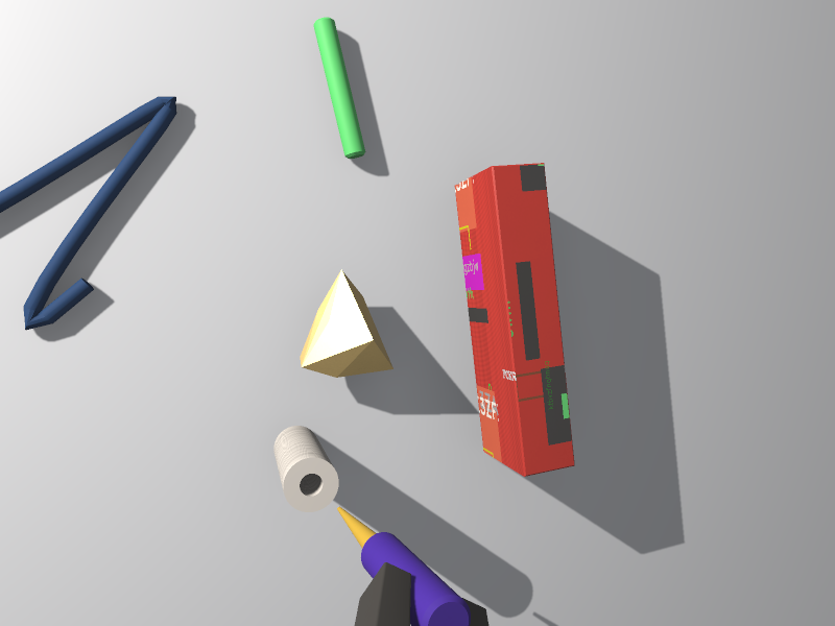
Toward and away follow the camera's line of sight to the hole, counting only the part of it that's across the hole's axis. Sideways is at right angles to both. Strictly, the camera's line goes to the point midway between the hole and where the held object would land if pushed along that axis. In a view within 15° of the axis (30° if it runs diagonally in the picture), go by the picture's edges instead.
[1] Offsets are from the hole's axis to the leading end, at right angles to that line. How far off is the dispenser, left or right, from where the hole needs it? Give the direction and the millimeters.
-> 5.0 mm right

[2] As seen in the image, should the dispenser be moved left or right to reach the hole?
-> Left

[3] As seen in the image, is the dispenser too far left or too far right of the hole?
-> Too far right

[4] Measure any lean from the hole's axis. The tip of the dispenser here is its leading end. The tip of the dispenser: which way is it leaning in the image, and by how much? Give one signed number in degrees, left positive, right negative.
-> 7°

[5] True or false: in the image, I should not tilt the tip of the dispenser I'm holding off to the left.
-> True

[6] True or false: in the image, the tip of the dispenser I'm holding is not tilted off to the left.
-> False

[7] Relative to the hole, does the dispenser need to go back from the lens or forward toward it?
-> Forward toward the lens, 11.4 mm.

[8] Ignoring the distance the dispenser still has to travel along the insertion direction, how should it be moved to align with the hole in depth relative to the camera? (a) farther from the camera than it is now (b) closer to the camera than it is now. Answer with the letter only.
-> b
